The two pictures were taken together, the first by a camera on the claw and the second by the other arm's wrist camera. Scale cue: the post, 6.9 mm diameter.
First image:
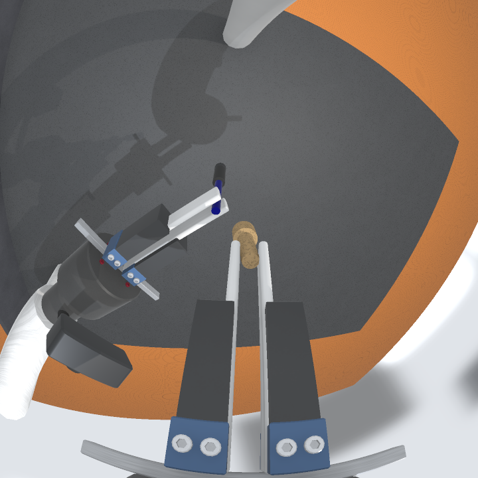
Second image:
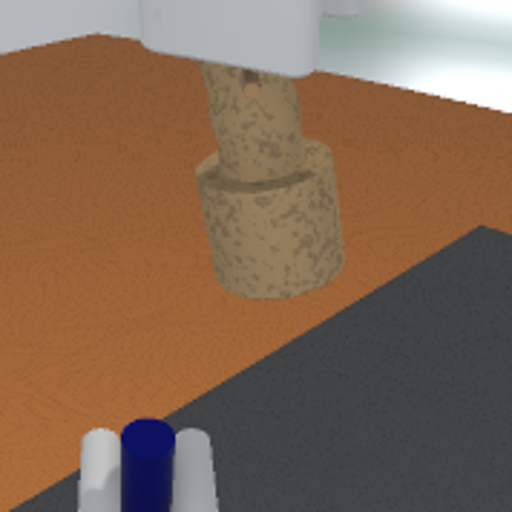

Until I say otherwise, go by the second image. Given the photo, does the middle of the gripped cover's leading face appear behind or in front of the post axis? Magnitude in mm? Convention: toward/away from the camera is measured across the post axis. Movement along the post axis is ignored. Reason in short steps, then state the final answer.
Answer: The second image: leading end at [280, 266], post at [148, 437]
The first image: leading end at [243, 231], post at [215, 211]
Let g be the gap along the axis, d the offset away from the second image's camera, and s the offset to the right in the second image
s ≈ 14.6 mm
In the second image it looks 21.5 mm out along the axis: 0.69 g + 0.72 d - 0.06 s = 21.5
In the first image it looks 12.6 mm out along the axis: 0.54 g - 0.41 d + 0.74 s = 12.6
Solving: g = 15.6 mm, d = 16.1 mm
=> 16.1 mm behind

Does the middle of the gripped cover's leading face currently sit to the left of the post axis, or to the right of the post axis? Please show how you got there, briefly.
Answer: Leading end at [280, 266], post at [148, 437]
Gap along the axis ≈ 15.7 mm
Pushed straight on, it lands at [268, 360]
Its miss has a component of 113.2 px to the right
Scale that way ≈ 7.75 px/mm
Offset = 113.2 / 7.75 = 14.6 mm
=> right

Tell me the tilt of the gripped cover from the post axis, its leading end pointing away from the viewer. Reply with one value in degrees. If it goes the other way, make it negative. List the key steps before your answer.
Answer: If it were straight, the gripped cover would be seen about 54° from end-on
It's seen about 62° from end-on
Its back end leans 62 - 54 = 8° away from the viewer, so its leading end points toward the viewer
=> -8
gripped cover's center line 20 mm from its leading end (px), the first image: [246, 243]
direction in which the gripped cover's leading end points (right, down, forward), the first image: [-0.07, -0.40, 0.91]
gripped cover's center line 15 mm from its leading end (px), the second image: [262, 155]
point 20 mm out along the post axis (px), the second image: [151, 311]
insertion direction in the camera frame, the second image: [0.02, 0.70, 0.71]
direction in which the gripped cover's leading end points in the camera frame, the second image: [0.23, 0.79, 0.57]
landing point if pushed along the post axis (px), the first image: [242, 219]

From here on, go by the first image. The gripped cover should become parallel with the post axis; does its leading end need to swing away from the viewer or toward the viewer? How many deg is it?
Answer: 15° toward

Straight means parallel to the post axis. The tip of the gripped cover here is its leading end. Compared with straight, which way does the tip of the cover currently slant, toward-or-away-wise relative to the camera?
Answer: Away from the camera
